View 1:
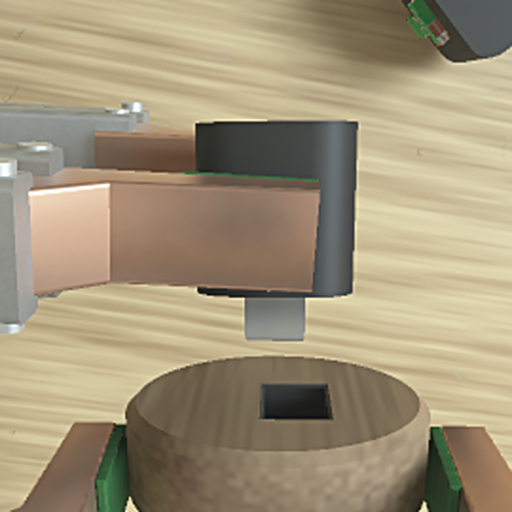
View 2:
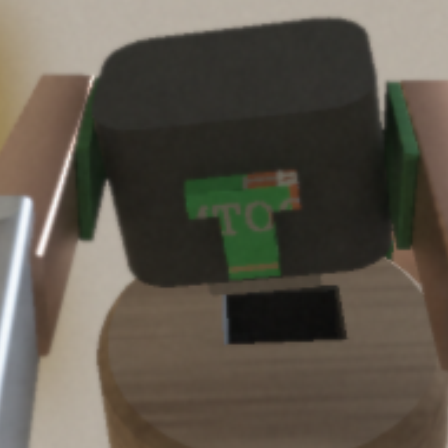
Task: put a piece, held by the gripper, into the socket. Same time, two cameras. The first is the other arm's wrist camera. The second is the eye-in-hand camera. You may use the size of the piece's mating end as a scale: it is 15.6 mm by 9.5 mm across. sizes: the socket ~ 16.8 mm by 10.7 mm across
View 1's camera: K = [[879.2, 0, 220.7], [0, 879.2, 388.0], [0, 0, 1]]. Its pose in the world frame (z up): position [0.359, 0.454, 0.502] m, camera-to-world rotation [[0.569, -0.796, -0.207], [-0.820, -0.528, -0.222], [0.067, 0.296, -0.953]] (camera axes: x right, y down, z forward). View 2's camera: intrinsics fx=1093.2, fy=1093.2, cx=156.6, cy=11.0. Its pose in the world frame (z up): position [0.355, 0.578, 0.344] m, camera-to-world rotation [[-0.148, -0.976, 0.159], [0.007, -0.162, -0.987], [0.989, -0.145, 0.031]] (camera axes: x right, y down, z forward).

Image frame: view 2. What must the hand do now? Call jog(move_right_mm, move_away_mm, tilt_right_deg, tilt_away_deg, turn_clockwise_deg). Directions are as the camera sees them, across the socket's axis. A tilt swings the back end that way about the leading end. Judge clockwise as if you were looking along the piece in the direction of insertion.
jog(2.2, 3.3, 5, 0, -2)
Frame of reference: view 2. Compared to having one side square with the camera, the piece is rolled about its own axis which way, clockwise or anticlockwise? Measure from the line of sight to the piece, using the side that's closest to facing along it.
clockwise
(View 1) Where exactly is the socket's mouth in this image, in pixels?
[295, 400]
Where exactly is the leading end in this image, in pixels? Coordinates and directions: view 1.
[276, 332]
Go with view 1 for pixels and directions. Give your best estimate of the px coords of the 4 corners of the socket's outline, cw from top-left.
[264, 384], [324, 385], [329, 418], [262, 418]
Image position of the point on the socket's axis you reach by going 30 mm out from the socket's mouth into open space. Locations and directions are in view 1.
[298, 222]
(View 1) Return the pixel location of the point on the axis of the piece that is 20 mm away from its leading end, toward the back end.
[277, 210]
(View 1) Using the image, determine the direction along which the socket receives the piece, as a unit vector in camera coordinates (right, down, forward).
[0.01, 0.95, 0.32]
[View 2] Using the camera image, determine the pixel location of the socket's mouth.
[282, 314]
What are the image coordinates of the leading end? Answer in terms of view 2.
[265, 269]
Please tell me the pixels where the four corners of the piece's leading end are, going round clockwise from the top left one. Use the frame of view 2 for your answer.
[214, 253], [315, 244], [319, 286], [213, 295]
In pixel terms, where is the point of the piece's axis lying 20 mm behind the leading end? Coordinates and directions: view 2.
[246, 153]
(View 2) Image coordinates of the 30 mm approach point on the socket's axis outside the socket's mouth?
[274, 146]
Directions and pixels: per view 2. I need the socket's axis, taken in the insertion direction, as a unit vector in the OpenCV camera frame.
[0.09, 0.89, 0.44]
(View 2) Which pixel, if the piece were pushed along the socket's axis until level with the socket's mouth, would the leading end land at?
[268, 330]
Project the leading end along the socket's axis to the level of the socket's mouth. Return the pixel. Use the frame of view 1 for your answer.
[275, 396]
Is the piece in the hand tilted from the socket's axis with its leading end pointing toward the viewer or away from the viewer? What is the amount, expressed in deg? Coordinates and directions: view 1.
toward, 5°
